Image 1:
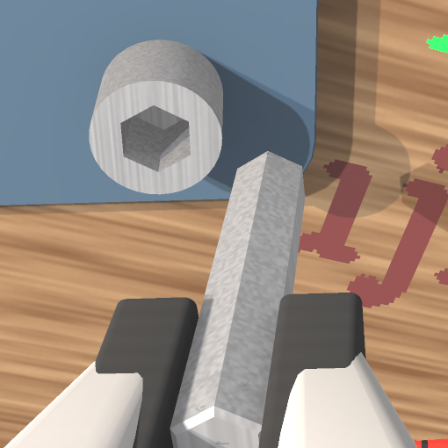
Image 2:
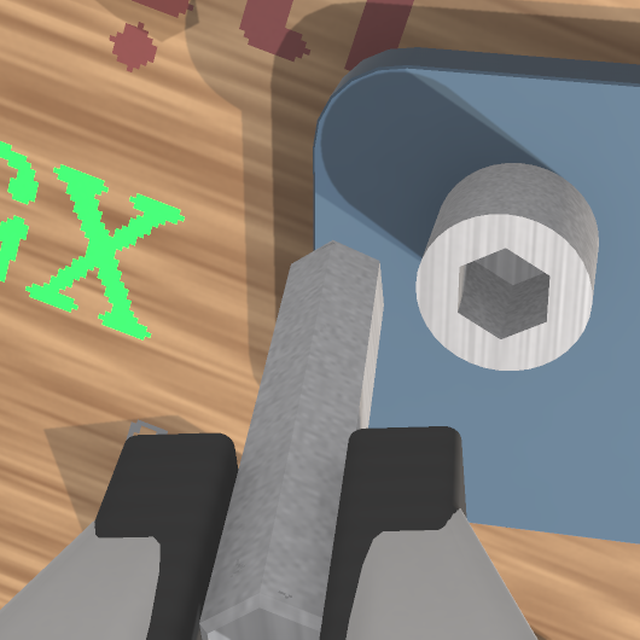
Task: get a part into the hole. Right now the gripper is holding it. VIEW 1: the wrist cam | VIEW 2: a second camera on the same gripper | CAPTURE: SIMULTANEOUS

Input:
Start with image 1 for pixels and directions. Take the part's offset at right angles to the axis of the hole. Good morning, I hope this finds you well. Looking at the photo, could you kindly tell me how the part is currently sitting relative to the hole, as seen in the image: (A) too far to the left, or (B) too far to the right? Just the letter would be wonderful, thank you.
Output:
B
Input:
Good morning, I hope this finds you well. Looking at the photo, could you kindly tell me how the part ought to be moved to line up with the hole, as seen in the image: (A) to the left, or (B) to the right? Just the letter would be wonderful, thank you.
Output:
A
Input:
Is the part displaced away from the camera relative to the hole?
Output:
Yes
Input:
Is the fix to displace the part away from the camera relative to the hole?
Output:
No
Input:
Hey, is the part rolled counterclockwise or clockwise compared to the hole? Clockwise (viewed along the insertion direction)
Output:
Counterclockwise
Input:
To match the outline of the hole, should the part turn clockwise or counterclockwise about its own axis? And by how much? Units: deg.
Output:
Clockwise, 5°
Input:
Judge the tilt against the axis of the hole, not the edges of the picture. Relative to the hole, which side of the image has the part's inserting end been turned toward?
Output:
Right
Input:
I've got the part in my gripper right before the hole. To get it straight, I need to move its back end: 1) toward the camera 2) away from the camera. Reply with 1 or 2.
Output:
2
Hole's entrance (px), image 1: (155, 139)
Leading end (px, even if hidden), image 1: (271, 181)
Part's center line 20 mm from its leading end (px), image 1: (253, 275)
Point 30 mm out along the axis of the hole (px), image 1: (134, 287)
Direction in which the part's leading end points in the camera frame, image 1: [0.04, -0.44, 0.90]
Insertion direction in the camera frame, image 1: [-0.08, -0.48, 0.87]
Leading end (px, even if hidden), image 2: (338, 281)
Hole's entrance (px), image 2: (503, 294)
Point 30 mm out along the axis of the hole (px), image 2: (458, 483)
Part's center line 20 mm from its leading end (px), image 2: (313, 411)
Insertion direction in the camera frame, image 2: [0.16, -0.40, 0.90]
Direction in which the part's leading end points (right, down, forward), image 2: [0.04, -0.44, 0.90]
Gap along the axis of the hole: 6 mm
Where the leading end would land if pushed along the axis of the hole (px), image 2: (352, 251)
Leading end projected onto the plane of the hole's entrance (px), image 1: (270, 156)
